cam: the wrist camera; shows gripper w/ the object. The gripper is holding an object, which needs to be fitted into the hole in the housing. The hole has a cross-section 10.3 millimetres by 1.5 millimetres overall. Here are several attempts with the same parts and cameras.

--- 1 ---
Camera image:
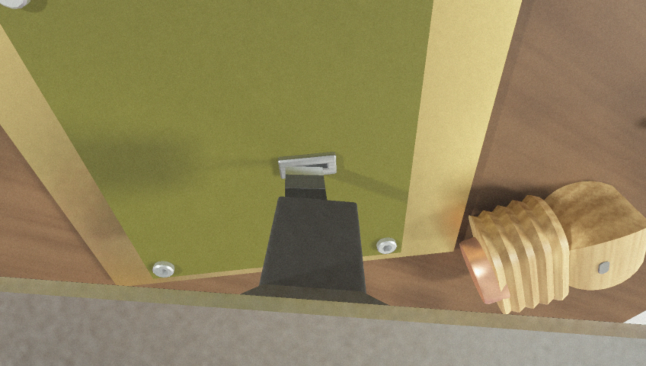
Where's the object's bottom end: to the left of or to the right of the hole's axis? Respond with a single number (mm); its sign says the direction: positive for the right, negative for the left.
-1.0
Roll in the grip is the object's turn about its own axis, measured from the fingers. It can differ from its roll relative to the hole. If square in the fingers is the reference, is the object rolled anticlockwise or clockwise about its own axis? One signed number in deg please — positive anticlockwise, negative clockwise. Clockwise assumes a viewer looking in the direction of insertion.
0
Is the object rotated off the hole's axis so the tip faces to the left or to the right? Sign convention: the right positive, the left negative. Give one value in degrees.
0
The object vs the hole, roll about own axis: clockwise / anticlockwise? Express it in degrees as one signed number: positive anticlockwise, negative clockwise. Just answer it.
-8
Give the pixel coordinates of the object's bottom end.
(303, 167)

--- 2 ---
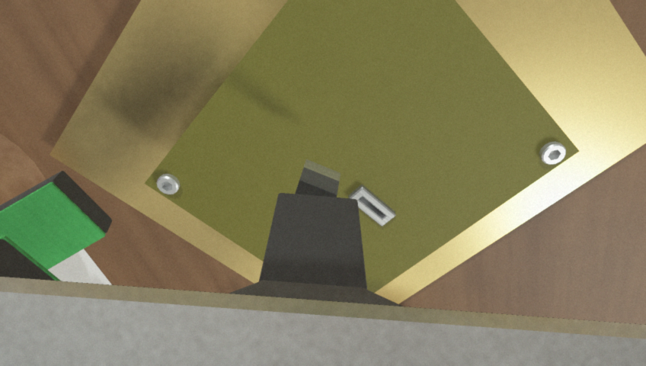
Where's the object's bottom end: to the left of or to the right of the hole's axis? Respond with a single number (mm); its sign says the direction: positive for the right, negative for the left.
-13.0
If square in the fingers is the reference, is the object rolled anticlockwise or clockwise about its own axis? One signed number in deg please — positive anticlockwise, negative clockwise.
-16
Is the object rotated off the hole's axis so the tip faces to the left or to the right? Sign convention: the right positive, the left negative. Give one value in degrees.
6
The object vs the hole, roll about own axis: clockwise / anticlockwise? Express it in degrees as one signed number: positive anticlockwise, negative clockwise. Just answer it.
21
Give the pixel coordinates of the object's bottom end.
(323, 167)

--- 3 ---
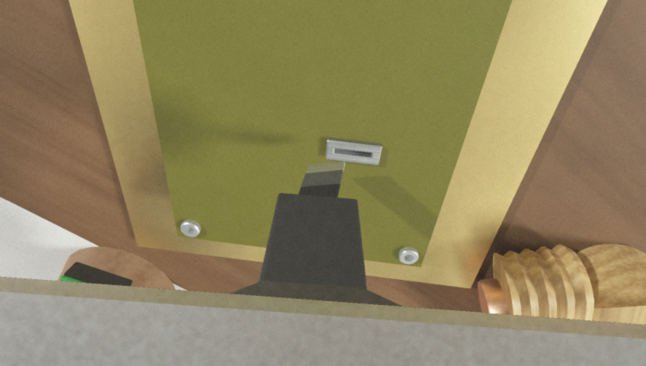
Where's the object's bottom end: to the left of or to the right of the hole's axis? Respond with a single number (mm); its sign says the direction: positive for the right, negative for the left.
-6.6
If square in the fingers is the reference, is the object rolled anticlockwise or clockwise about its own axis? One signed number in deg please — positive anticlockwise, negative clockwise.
17
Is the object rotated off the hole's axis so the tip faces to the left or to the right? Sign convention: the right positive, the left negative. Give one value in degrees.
4
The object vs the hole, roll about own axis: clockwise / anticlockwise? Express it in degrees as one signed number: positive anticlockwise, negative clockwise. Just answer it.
17
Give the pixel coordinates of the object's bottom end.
(326, 164)

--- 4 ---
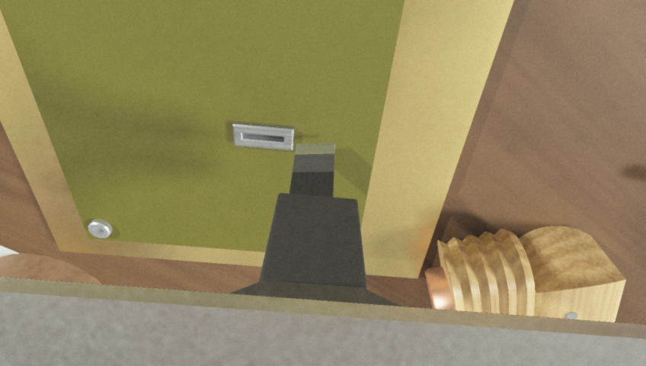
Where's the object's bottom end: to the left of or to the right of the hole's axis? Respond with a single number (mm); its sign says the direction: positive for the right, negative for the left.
12.9
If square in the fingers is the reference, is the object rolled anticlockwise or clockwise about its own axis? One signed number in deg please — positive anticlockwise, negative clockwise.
9
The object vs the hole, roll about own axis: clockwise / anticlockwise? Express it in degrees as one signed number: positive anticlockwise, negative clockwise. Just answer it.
9
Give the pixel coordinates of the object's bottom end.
(315, 144)

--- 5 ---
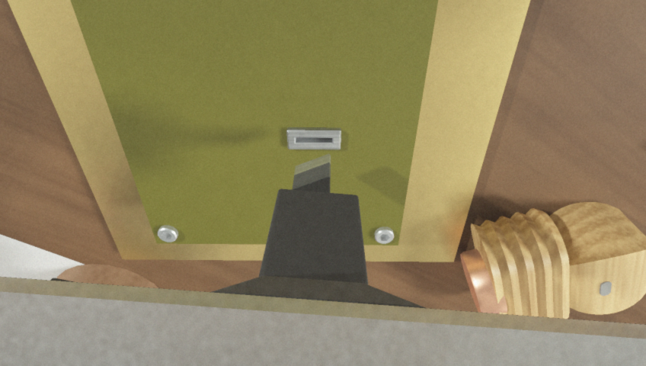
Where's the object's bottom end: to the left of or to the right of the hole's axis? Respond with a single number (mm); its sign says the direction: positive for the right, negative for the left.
0.0
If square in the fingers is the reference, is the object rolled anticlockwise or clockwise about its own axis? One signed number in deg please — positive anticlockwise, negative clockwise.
29
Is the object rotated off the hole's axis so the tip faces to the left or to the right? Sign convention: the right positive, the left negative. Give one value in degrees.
0
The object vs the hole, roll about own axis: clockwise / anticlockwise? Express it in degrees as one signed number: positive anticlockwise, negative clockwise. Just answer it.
24
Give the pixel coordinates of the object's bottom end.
(312, 161)

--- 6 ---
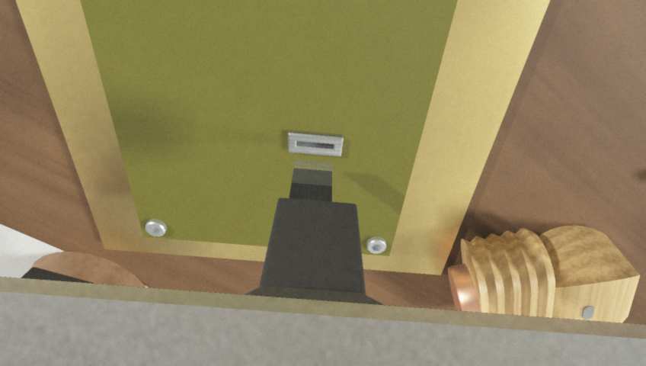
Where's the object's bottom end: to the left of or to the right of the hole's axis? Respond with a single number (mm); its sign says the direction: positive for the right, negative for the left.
0.0
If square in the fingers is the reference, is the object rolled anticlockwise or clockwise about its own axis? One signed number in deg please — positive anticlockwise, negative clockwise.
0
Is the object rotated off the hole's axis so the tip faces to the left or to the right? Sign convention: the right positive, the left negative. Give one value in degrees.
0
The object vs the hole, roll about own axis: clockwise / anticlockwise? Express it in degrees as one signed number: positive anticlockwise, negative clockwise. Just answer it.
0
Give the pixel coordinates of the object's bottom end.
(313, 162)

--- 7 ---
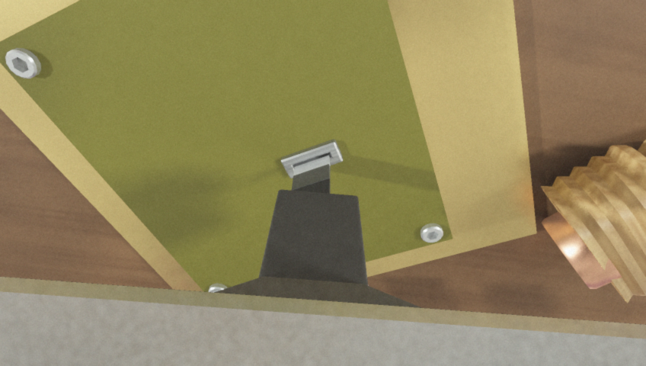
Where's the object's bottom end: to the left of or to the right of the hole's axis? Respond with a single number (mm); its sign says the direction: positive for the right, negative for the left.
0.1
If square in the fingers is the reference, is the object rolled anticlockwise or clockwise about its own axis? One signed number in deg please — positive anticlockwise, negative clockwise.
27
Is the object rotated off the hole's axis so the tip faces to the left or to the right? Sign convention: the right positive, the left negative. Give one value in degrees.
0
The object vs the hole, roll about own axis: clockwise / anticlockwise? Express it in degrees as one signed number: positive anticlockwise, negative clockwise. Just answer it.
0
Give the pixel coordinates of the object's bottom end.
(312, 162)

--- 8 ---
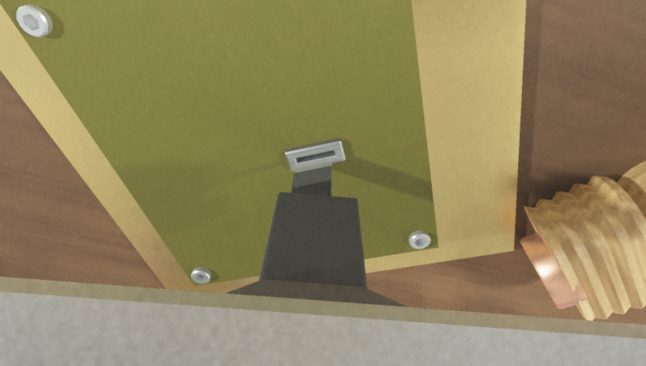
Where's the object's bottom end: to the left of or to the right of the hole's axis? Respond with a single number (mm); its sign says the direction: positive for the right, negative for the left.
-0.4
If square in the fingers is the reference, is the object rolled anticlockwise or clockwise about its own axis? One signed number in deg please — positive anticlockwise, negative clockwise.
19
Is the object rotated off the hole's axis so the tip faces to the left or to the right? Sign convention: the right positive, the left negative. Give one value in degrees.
0
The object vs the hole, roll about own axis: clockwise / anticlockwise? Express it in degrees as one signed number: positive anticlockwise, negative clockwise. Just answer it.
0
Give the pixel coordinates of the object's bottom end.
(313, 161)
